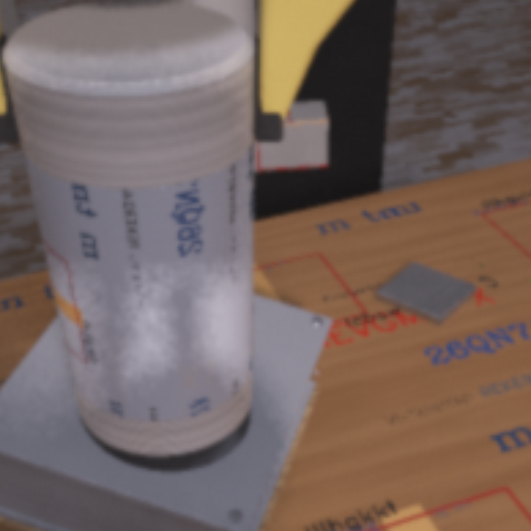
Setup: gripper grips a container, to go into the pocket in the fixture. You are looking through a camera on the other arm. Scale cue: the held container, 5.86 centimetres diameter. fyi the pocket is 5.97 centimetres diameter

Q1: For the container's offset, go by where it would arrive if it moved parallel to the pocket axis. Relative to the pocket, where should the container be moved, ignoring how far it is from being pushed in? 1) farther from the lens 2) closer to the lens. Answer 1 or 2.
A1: 1
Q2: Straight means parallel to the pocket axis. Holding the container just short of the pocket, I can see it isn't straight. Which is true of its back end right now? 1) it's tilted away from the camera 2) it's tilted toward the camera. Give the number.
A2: 1
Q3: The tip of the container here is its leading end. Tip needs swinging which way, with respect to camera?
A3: Away from the camera.
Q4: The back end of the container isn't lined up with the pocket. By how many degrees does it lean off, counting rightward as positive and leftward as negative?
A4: -8°
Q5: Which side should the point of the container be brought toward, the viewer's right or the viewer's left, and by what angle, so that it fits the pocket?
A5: The viewer's left, 8°
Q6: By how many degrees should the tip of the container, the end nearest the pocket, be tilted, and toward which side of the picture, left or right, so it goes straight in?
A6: 8° to the left
